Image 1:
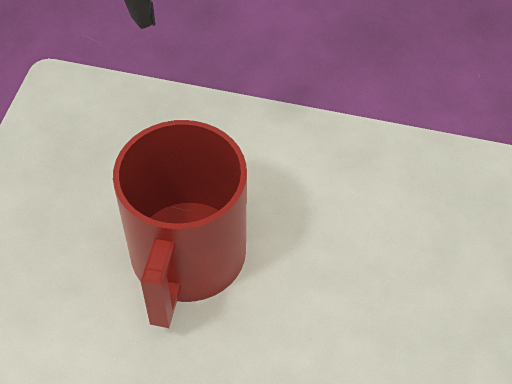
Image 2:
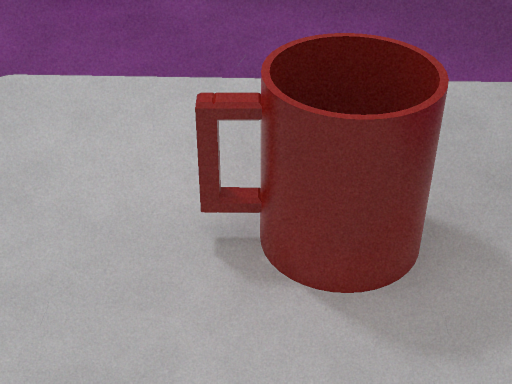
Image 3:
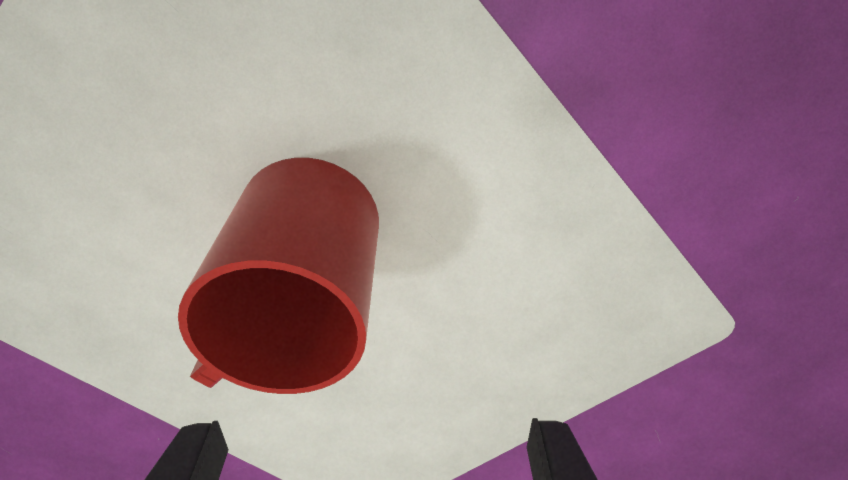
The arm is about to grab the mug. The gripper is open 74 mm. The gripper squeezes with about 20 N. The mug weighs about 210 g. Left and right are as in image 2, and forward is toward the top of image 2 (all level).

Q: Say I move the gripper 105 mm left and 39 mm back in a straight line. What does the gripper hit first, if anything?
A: Nothing
